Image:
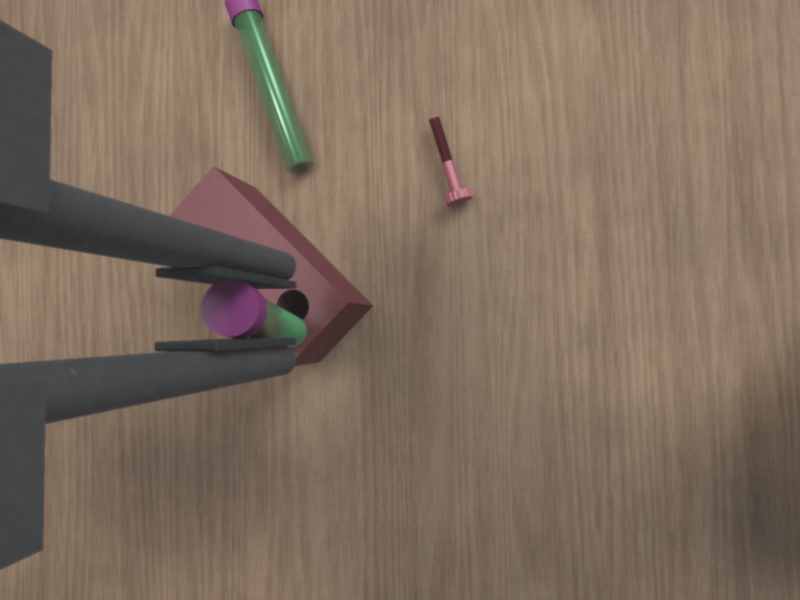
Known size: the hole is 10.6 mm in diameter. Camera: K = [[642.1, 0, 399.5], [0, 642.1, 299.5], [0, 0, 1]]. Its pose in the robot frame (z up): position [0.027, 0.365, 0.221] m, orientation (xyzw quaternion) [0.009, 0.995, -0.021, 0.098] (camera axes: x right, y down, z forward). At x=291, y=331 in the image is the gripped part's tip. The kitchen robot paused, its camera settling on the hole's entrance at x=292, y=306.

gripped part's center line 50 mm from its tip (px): x=251, y=315
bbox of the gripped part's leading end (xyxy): [276, 317, 305, 345]
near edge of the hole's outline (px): x=308, y=306
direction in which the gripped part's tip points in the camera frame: [0.02, 0.12, 0.99]
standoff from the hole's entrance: 1.0 mm
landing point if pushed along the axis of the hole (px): x=292, y=331
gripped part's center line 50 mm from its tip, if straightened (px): x=213, y=333
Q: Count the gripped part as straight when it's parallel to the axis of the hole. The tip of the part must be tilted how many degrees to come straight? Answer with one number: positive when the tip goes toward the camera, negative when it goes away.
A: +10°
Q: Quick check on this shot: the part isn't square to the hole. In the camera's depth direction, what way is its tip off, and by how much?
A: Away from the camera, 10°
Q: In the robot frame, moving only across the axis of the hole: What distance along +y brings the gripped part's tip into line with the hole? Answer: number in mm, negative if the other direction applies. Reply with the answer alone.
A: -7.8
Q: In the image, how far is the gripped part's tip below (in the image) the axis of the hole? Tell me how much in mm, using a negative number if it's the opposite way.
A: +7.8
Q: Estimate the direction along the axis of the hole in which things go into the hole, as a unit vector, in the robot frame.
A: [0.00, 0.00, -1.00]
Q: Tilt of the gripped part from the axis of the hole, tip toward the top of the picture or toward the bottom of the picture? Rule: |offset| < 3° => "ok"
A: down
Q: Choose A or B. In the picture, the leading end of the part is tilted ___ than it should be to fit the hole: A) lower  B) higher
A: A
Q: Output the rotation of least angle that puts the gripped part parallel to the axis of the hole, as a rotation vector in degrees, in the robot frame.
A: [-5, 10, 0]
